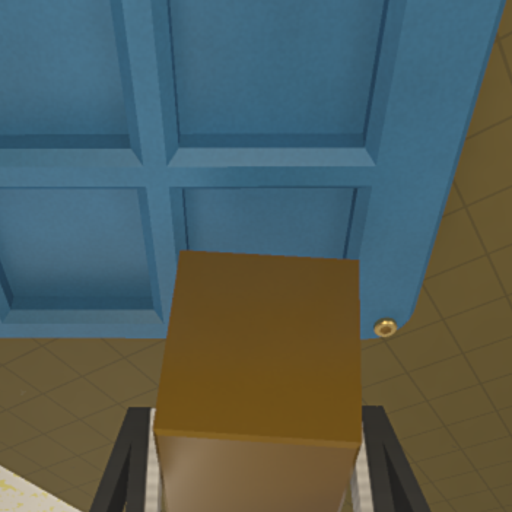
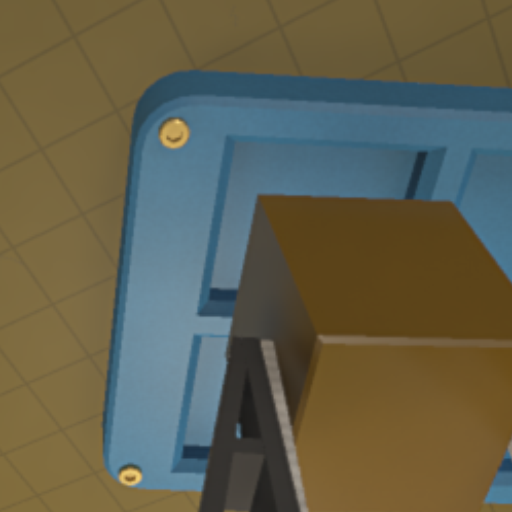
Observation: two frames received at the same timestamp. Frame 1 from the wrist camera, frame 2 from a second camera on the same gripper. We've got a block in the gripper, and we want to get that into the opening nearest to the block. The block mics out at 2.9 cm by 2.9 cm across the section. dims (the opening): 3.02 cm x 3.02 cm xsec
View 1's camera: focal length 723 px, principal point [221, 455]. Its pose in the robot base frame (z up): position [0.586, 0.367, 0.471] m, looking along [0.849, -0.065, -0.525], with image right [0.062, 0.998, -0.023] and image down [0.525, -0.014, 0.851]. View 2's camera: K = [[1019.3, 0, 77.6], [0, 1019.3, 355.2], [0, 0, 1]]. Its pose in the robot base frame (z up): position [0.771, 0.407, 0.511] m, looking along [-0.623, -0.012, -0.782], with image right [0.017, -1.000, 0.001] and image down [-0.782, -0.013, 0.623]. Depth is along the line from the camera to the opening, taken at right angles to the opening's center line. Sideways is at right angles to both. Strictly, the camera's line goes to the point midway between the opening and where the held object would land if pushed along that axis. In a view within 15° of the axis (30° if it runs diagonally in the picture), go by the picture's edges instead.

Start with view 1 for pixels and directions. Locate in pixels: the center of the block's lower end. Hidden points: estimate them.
[265, 312]
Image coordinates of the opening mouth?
[266, 262]
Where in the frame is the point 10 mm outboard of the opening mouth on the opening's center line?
[267, 301]
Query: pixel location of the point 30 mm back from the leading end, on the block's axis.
[255, 456]
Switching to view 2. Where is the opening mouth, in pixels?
[314, 236]
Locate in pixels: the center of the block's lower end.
[332, 279]
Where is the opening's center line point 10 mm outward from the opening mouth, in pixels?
[326, 270]
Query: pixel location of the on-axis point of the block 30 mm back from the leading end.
[392, 405]
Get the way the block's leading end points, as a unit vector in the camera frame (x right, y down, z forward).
[-0.06, -0.60, 0.79]
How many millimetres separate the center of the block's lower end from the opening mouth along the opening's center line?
12 mm
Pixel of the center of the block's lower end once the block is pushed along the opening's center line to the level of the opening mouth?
[317, 236]
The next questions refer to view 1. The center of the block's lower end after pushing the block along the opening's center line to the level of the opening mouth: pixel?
[264, 262]
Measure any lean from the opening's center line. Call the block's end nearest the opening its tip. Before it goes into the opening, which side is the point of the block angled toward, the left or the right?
It's angled toward the right.
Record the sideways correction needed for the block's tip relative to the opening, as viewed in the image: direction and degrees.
Left, 3.5°
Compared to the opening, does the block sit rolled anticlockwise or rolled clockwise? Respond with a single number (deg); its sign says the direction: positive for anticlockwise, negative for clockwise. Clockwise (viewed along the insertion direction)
-0.9
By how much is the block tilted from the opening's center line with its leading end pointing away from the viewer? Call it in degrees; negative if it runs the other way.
-1.3
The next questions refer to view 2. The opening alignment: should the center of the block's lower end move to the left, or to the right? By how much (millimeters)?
0 mm
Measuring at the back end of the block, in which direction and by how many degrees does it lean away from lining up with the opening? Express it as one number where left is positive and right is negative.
-3.8°
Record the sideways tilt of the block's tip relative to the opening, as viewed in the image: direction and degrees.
Left, 3.8°
